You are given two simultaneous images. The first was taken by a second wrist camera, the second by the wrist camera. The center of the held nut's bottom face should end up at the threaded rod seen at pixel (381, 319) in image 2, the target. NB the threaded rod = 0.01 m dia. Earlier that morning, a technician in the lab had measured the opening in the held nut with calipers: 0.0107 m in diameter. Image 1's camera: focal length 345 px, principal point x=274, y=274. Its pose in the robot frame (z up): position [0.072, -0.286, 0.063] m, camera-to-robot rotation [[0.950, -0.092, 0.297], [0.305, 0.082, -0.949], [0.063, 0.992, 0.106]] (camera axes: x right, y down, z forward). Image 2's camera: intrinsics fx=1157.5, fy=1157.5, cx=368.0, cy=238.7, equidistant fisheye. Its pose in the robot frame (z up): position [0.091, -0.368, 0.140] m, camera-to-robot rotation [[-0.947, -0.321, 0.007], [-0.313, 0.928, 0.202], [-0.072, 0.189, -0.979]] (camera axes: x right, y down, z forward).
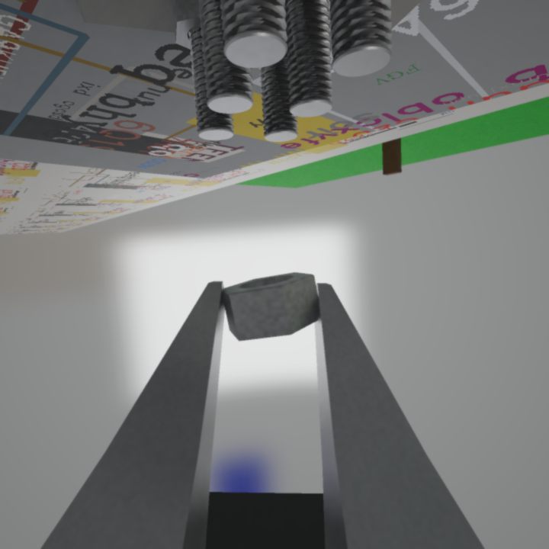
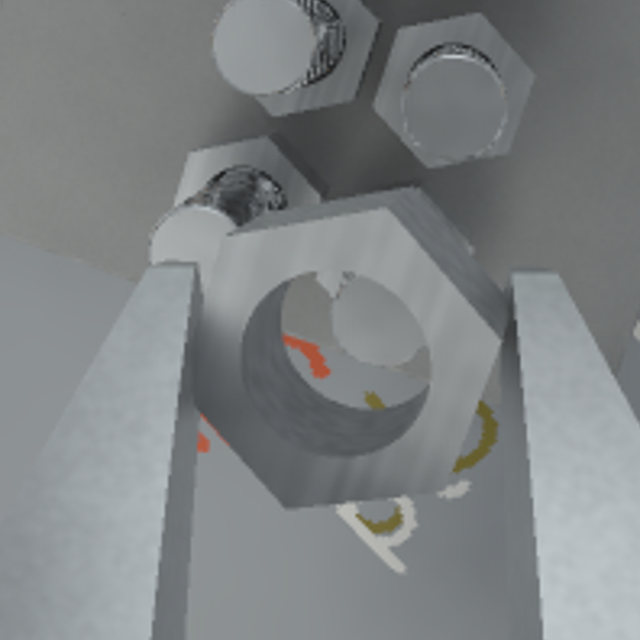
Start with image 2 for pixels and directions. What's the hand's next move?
Tilt the held nut's tail end 7.2° to the right, pivoting on its leading end. Move the held nut 1.2 mm to the left and 9.1 mm toward the bottom of the picture. Then push it straight on.

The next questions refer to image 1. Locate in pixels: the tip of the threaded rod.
x=255, y=53

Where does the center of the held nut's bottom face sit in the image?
x=265, y=281

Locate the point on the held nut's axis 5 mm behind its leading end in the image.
x=270, y=307

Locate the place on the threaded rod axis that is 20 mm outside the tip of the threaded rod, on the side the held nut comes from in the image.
x=264, y=187

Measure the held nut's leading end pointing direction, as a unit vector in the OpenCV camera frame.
[-0.19, -0.98, -0.11]

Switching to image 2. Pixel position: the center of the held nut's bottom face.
x=365, y=326

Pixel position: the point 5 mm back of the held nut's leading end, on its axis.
x=347, y=348

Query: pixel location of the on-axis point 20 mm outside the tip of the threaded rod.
x=365, y=386

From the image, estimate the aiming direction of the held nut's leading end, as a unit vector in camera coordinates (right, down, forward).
[0.20, -0.18, 0.96]

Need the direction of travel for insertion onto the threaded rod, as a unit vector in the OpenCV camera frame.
[0.07, -0.19, 0.98]

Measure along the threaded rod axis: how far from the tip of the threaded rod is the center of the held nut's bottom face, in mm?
36.0 mm

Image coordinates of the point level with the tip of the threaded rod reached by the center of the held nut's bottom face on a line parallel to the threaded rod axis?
x=394, y=223

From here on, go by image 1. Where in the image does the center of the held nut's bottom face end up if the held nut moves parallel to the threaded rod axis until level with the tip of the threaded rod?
x=252, y=80

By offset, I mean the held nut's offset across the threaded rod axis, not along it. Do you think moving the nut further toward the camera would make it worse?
No

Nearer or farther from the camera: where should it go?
nearer
